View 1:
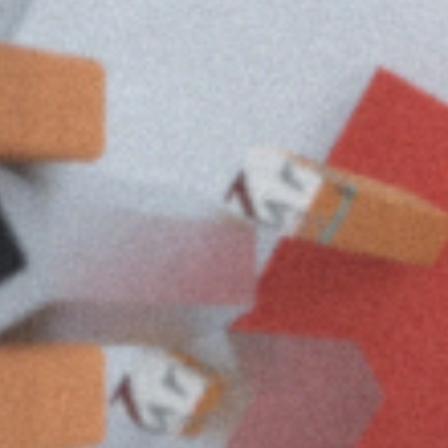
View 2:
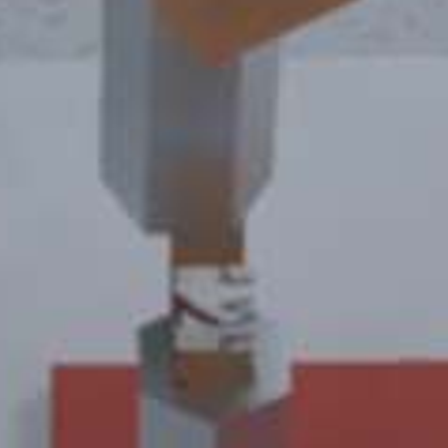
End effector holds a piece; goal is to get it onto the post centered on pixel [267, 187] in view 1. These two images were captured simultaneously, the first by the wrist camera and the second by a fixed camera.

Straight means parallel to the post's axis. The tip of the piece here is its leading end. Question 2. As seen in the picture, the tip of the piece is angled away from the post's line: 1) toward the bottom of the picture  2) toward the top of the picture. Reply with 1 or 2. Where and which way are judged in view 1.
2
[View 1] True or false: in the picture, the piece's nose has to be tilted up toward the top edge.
False
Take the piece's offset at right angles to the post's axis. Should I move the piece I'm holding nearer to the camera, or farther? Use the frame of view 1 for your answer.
I should move it nearer.
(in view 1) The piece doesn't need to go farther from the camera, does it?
No, it doesn't.
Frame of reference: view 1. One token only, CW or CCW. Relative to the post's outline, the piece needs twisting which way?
CCW
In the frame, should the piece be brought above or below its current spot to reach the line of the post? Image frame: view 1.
Above
